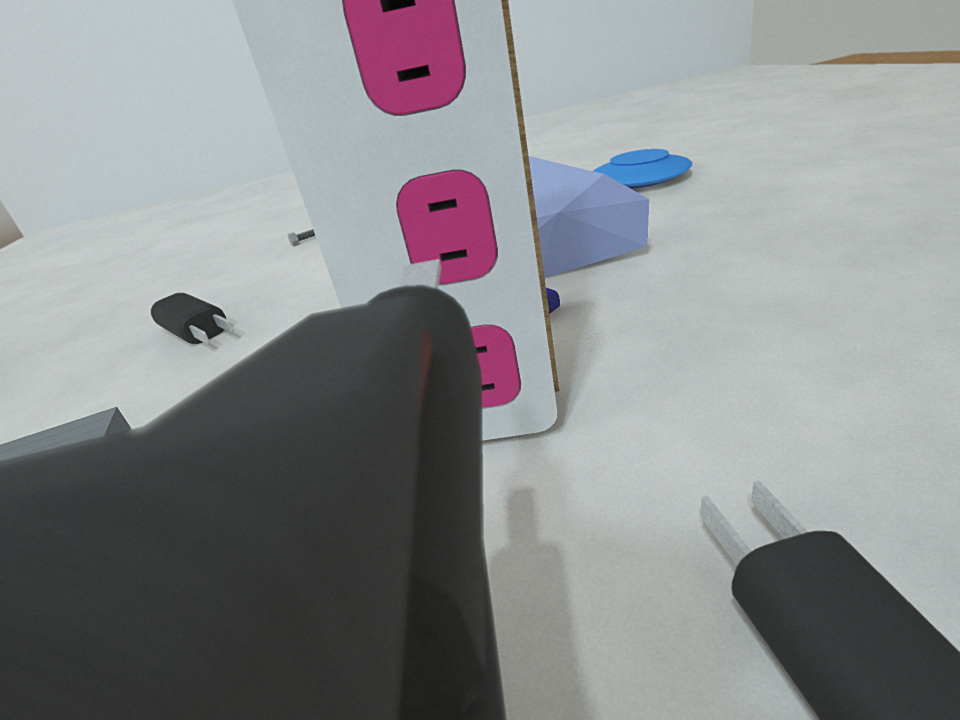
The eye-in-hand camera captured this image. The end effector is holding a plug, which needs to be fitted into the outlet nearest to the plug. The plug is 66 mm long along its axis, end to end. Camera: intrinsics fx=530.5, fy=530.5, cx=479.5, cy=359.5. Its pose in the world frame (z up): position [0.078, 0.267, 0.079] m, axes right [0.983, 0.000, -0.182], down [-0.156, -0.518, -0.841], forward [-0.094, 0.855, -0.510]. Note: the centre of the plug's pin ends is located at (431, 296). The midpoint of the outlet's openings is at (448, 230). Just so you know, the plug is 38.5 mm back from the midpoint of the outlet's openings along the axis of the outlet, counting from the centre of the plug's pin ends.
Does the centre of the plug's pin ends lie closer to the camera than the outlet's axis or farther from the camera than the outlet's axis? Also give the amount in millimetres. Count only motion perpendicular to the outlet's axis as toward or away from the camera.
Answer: 0.4 mm farther
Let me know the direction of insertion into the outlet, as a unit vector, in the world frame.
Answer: [0.00, 1.00, 0.00]
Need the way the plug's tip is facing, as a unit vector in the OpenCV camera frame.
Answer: [0.00, -0.56, 0.83]
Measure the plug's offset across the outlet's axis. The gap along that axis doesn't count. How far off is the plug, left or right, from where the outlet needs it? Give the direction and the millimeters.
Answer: 1.1 mm left
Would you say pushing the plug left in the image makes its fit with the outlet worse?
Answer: Yes
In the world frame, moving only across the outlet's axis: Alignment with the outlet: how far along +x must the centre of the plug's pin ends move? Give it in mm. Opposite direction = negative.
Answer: 1.1
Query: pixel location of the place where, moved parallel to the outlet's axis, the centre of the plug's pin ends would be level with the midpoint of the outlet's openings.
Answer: (443, 231)
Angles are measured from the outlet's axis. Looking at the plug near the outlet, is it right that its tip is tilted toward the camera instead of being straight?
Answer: Yes
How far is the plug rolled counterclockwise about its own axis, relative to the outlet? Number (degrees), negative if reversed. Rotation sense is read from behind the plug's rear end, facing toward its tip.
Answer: 1
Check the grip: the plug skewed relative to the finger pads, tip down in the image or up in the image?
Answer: Up
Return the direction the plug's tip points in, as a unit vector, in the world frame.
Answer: [0.01, 1.00, 0.05]
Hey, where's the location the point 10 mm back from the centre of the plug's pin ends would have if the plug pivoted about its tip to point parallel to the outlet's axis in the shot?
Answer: (426, 321)
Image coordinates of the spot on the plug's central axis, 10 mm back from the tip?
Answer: (427, 324)
